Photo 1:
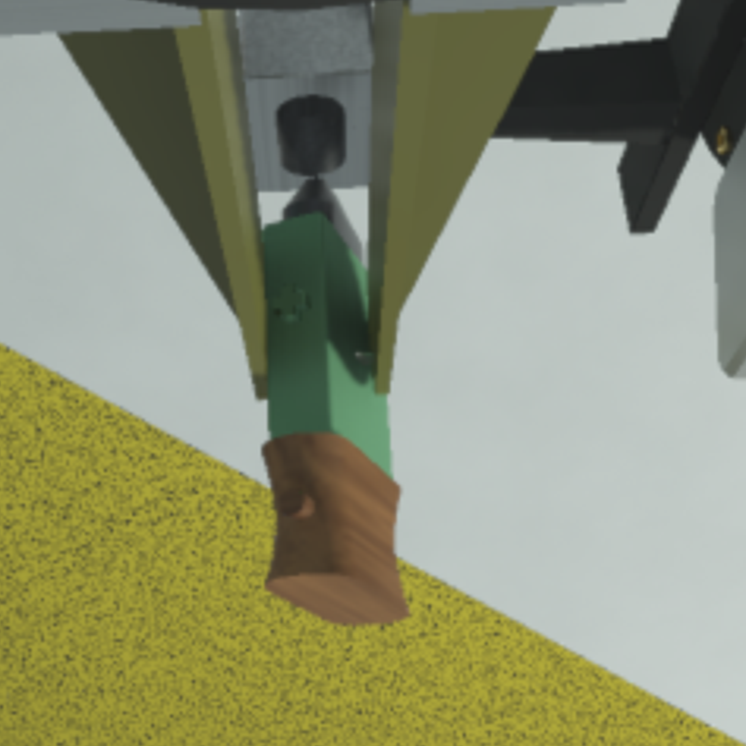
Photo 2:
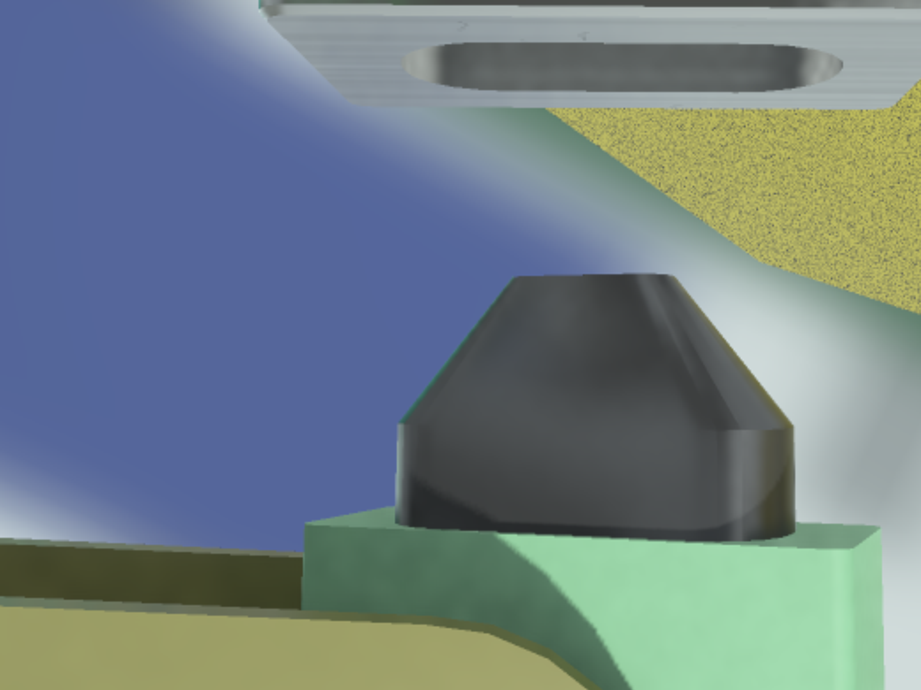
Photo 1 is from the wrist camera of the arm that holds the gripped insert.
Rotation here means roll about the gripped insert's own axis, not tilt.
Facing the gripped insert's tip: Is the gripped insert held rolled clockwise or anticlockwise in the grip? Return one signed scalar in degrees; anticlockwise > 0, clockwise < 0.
-20
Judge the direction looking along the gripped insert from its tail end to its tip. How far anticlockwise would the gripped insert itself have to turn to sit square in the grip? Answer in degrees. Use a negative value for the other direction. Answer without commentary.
-20
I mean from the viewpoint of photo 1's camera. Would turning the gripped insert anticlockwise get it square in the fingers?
No
